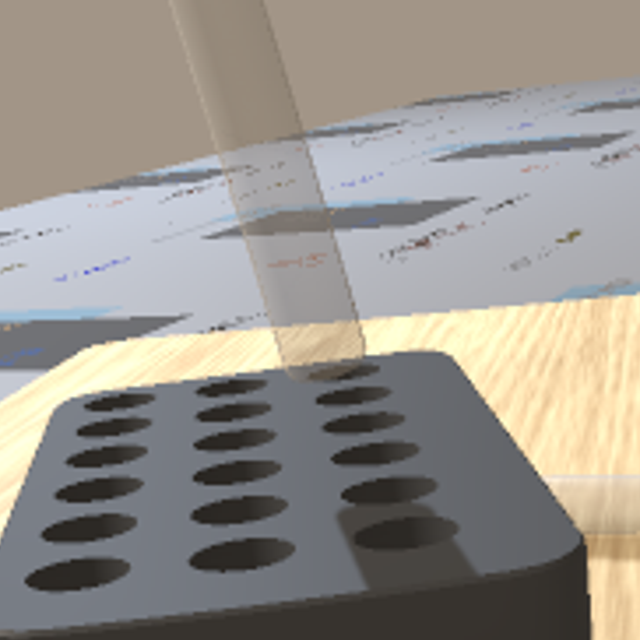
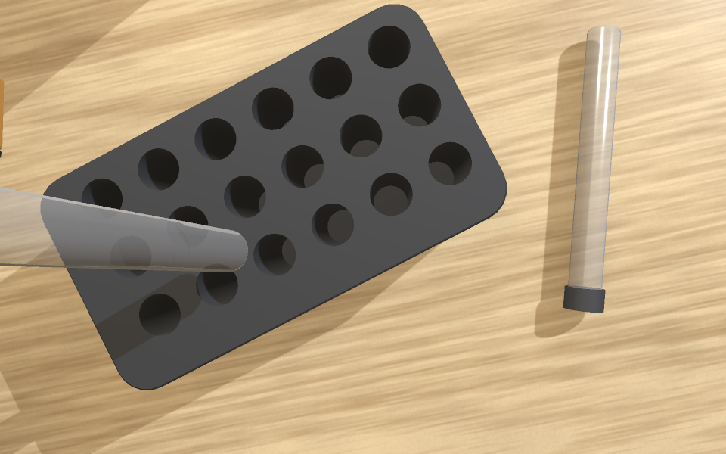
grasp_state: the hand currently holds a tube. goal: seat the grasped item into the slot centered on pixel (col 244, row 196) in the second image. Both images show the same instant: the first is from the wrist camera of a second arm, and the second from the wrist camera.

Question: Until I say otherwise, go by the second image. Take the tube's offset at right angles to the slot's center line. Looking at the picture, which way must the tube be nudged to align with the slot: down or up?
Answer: Up
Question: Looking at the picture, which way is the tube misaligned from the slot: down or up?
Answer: Down
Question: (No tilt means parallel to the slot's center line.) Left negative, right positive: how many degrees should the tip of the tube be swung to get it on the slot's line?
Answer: -11°
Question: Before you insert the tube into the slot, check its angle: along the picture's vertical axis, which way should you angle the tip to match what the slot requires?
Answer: Up
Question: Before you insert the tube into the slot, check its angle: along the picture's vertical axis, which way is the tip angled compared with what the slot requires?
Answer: Down
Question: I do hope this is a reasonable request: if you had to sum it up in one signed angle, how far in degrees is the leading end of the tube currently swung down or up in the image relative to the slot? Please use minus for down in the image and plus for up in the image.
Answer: -5°
